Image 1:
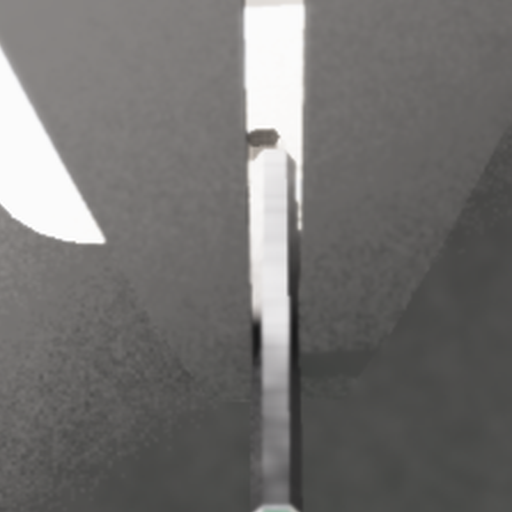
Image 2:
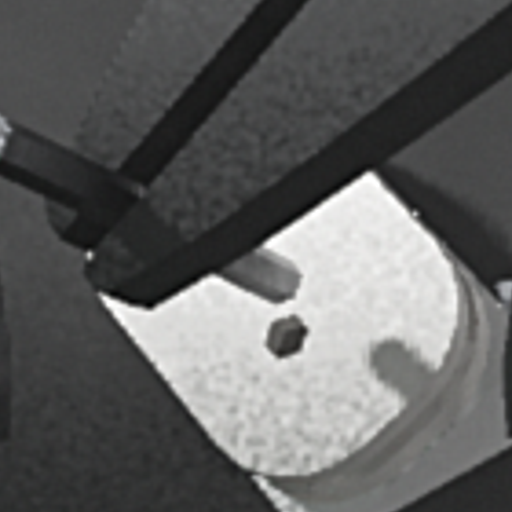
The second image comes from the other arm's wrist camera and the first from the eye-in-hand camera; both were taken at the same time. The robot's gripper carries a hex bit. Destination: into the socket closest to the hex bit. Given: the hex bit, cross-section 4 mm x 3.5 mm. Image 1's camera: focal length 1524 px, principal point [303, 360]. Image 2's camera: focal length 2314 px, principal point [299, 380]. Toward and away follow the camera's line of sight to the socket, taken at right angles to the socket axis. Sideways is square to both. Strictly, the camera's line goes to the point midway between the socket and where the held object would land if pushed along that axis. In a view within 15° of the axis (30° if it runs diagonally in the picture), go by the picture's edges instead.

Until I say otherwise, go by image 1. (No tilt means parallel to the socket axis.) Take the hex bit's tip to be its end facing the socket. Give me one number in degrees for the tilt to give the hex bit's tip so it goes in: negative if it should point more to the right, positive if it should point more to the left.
+3°

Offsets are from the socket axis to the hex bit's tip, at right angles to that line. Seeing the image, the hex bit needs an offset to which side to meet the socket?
The left

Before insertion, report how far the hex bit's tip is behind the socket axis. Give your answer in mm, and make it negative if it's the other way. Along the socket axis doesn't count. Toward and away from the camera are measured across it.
-3

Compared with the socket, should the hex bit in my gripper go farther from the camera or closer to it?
It should go farther from the camera.

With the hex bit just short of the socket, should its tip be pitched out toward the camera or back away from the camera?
Back away from the camera

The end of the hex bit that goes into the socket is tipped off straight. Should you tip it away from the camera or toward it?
away
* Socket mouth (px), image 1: [263, 145]
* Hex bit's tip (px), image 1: [274, 161]
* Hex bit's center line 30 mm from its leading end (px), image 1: [275, 449]
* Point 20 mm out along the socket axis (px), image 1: [271, 287]
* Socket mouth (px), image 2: [286, 336]
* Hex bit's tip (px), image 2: [285, 283]
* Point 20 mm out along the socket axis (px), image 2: [175, 243]
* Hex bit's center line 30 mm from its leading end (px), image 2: [45, 167]
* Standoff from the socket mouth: 7 mm
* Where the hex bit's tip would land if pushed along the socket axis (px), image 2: [321, 316]
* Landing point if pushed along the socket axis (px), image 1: [271, 114]
